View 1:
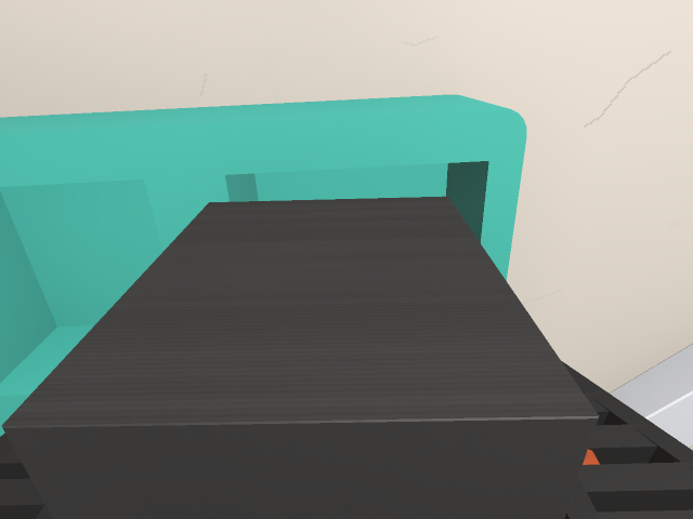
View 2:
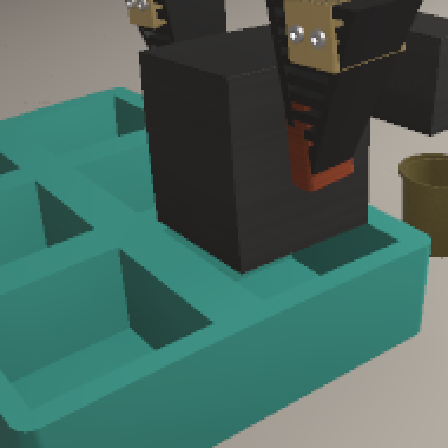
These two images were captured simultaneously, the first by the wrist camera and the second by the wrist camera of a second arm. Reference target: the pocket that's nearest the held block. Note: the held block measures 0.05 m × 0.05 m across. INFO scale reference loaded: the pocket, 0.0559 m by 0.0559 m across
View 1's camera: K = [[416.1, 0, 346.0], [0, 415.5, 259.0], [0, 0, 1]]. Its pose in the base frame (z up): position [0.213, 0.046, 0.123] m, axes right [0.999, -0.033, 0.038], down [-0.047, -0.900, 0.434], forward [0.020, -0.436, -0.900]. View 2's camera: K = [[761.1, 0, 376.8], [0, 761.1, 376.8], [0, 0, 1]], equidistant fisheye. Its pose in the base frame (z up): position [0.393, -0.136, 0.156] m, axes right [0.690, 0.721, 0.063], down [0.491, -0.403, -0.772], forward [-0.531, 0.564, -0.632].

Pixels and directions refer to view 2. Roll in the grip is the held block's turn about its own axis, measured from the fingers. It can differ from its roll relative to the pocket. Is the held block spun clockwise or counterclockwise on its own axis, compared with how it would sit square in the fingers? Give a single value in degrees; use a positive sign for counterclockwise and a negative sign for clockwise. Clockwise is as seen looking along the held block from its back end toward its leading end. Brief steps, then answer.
Across its leading end, its midline runs from [196, 245] to [318, 199]
Square in the fingers, that would run from [196, 246] to [318, 199]
So it's rolled about 1° clockwise
Answer: -1
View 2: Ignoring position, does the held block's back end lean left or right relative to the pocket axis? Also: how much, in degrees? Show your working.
Leading end at [260, 220]
50 mm back along its center line: [253, 74]
If it were straight, that would be at [258, 75]
The difference has a component of 6.0 px left
At about 3.34 px/mm, that's 6.0 / 3.34 = 1.8 mm
Its back end leans asin(1.8 / 50) = 2° that way, so its leading end points right
Answer: Left, 2 degrees
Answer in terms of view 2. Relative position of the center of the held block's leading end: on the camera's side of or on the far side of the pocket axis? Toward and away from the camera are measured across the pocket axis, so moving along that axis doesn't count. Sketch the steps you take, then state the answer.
View 2: leading end at [260, 220], pocket at [279, 234]
View 1: leading end at [333, 300], pocket at [361, 283]
Let g be the gap along the axis, d the offset away from view 2's camera, and s the offset to the right in view 2
s ≈ -6.3 mm
In view 2 it looks 4.6 mm out along the axis: 0.88 g + 0.48 d + 0.01 s = 4.6
In view 1 it looks 3.1 mm out along the axis: 0.49 g - 0.59 d - 0.64 s = 3.1
Solving: g = 3.1 mm, d = 4.1 mm
Answer: Far side
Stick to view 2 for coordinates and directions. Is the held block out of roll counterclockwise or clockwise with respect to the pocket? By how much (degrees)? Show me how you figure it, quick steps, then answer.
Across its leading end, its midline runs from [196, 245] to [318, 199]
Matched to the pocket, that would run from [196, 246] to [318, 199]
So it's rolled about 1° clockwise
Answer: Clockwise, 1 degree
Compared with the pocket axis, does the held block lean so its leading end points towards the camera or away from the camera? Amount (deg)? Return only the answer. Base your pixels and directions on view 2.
Towards, 2 degrees
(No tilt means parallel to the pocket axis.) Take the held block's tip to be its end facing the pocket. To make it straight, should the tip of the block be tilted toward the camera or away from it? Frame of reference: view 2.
The tip should be tilted 2° away from the camera.
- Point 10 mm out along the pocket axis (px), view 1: [364, 305]
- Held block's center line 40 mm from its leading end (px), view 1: [324, 443]
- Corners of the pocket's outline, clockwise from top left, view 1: [224, 174], [489, 160], [467, 367], [260, 380]
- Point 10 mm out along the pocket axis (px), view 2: [279, 207]
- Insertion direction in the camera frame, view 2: [-0.06, 0.77, 0.63]
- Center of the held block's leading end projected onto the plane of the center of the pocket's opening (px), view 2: [260, 229]
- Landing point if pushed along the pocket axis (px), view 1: [332, 294]
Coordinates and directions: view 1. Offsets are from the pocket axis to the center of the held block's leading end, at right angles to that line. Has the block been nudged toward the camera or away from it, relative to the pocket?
Away from it
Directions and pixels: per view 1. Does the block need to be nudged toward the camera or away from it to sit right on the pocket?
Toward it
